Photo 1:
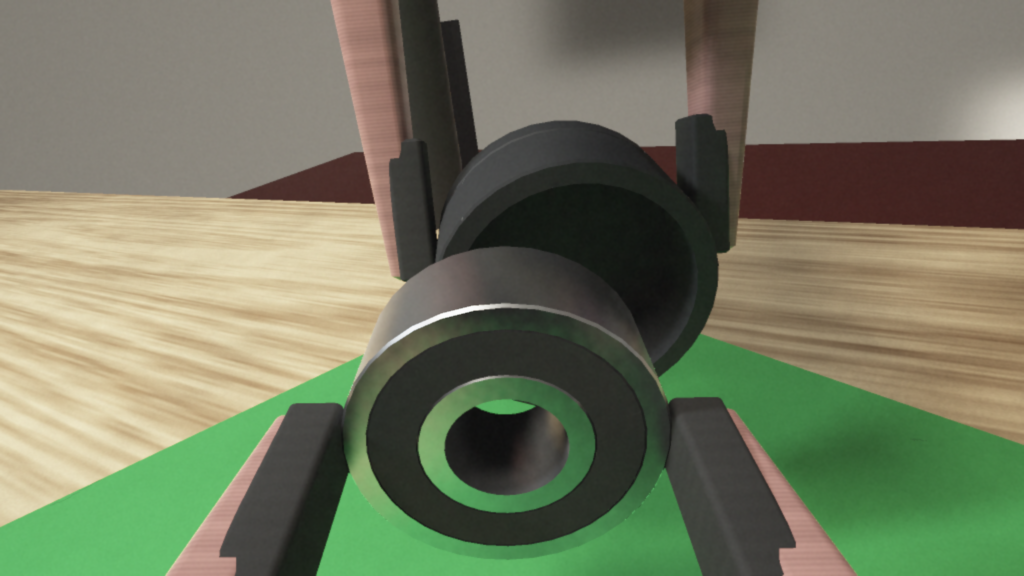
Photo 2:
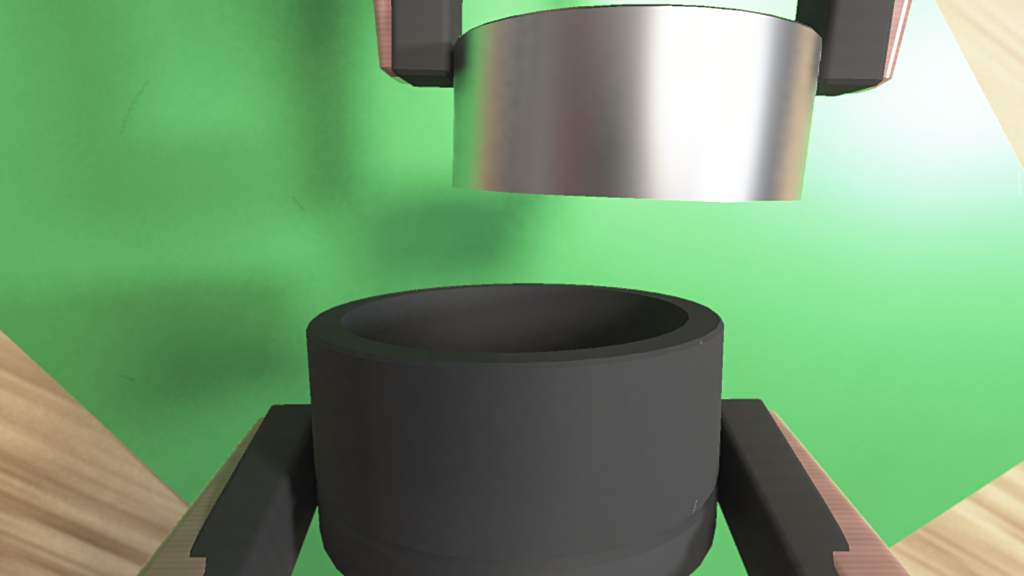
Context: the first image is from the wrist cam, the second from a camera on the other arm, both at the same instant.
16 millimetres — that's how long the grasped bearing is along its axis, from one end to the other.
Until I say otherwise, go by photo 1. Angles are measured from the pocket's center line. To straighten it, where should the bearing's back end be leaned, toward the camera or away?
It should be leaned away from the camera.
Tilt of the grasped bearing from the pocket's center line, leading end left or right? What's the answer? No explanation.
Right
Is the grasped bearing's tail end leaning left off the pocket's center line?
Yes
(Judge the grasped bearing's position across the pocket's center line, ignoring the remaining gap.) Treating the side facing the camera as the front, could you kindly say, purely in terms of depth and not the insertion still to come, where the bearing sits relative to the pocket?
Behind it
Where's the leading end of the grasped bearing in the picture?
(505, 372)
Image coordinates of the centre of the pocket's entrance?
(577, 300)
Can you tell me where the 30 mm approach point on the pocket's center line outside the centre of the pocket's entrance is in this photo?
(620, 433)
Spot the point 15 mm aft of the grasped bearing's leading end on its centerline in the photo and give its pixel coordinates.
(506, 446)
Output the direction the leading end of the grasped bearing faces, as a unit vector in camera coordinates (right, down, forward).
[-0.01, -0.45, 0.89]
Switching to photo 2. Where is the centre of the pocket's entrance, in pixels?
(514, 309)
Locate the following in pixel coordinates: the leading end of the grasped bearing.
(617, 191)
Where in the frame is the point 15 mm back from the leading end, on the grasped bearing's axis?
(627, 57)
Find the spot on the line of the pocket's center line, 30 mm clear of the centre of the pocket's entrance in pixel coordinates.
(510, 41)
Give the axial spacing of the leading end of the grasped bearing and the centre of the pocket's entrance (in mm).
13.6 mm
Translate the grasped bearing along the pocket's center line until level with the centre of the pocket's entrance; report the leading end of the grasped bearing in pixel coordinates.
(616, 304)
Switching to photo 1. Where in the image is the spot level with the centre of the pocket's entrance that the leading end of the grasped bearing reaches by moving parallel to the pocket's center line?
(500, 320)
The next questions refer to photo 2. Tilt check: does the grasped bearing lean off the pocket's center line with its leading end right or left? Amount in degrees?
Left, 3.0°
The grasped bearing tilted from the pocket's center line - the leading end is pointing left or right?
Left
